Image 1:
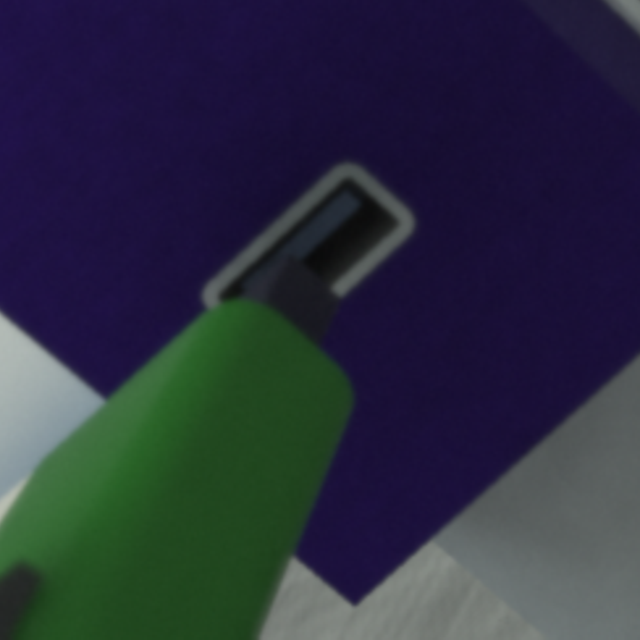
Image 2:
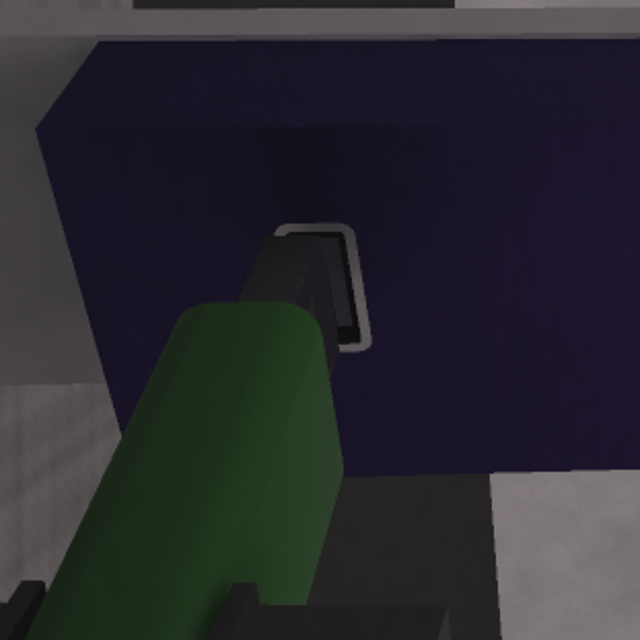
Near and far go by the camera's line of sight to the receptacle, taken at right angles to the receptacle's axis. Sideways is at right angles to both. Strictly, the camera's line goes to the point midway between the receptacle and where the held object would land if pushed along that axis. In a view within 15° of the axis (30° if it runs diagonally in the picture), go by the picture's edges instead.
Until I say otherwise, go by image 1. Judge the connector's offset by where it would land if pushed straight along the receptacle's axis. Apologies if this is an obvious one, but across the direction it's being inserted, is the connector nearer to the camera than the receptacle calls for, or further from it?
further
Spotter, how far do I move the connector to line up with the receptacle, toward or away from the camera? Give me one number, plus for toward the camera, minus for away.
+3 mm
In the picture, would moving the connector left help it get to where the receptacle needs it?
No
